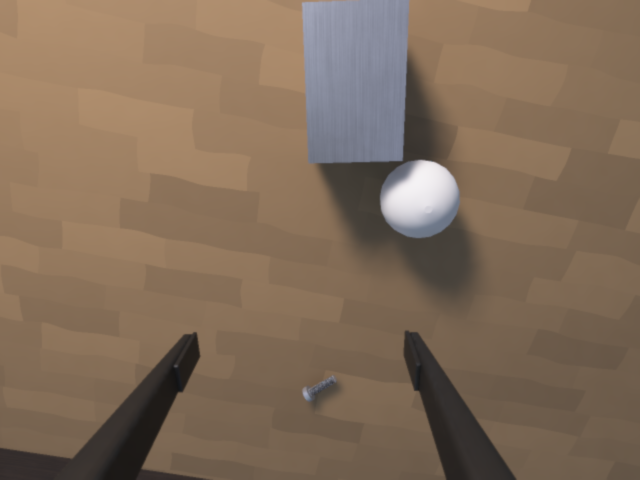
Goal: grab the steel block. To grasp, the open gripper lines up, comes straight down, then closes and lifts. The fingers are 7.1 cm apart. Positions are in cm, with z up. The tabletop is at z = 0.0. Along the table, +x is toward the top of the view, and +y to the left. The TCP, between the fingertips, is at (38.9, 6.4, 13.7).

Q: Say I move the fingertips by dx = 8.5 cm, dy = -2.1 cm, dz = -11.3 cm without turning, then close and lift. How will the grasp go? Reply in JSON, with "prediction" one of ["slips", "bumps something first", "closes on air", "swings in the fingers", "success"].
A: {"prediction": "success"}

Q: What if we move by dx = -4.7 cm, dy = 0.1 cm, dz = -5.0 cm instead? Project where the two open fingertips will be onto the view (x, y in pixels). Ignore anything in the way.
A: (236, 364) and (376, 363)

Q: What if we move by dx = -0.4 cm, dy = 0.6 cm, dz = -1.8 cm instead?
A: (198, 325) and (379, 323)

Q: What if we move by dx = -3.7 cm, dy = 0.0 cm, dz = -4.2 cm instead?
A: (233, 358) and (381, 357)

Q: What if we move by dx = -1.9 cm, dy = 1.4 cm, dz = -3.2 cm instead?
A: (193, 338) and (354, 337)
